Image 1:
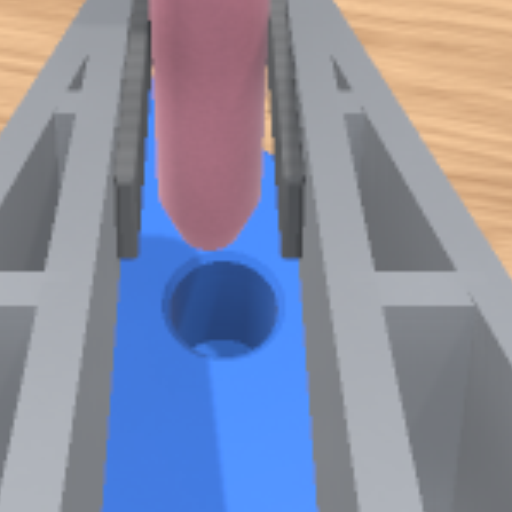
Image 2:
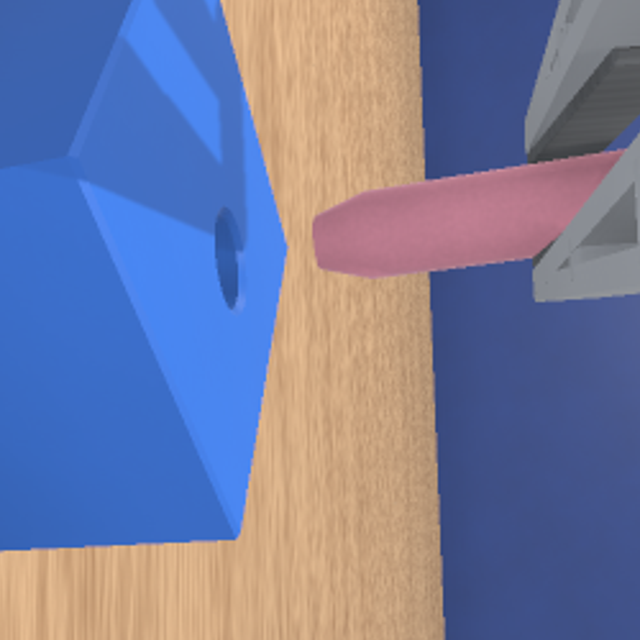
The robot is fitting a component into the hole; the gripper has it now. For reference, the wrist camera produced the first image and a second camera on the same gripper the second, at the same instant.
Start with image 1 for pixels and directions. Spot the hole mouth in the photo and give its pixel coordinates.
(223, 303)

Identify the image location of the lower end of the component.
(209, 224)

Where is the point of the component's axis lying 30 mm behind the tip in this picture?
(209, 42)

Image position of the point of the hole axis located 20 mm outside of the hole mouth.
(225, 200)

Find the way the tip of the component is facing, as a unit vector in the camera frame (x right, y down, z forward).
[0.00, 0.74, 0.67]

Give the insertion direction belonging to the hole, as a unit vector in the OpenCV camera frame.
[0.00, 0.74, 0.67]

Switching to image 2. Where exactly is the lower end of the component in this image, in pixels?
(318, 242)

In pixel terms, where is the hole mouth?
(231, 261)

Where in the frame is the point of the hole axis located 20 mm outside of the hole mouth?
(380, 240)

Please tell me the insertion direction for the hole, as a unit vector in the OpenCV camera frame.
[-0.95, 0.06, 0.32]

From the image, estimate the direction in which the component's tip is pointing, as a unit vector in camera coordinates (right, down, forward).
[-0.95, 0.06, 0.32]

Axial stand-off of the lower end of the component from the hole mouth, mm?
11 mm

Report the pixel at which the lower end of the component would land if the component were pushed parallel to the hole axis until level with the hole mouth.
(237, 254)

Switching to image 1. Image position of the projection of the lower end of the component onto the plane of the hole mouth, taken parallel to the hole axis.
(209, 280)

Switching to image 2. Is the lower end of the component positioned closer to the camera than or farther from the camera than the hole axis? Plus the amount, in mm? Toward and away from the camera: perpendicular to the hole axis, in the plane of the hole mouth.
Farther, 3 mm

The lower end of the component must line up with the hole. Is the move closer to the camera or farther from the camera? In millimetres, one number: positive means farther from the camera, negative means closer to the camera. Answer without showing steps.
-3

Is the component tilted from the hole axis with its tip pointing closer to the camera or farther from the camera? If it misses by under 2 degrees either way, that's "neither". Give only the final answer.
neither

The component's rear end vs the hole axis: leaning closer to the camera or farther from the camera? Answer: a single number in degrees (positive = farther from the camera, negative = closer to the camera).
0
